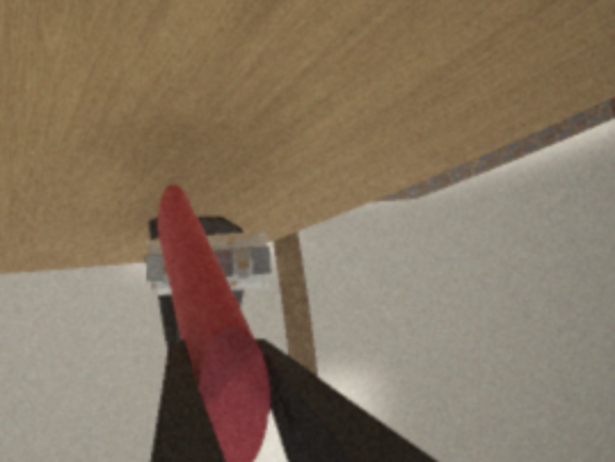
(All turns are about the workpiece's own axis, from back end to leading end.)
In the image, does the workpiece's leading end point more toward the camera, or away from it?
away
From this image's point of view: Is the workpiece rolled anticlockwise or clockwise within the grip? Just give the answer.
anticlockwise
